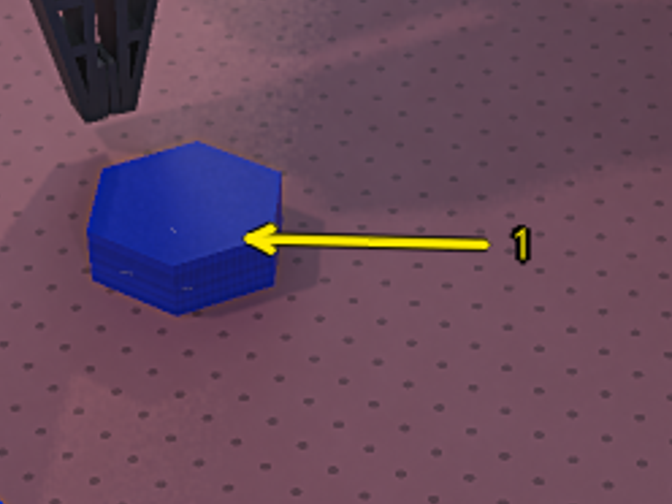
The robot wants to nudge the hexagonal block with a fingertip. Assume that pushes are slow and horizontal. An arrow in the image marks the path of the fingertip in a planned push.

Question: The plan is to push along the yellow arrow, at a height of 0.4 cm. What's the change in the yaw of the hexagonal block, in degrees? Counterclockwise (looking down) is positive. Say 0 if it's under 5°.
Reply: 0

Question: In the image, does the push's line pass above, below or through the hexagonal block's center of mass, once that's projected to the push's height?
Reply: Through it

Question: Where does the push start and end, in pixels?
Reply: From (484, 244) to (250, 238)
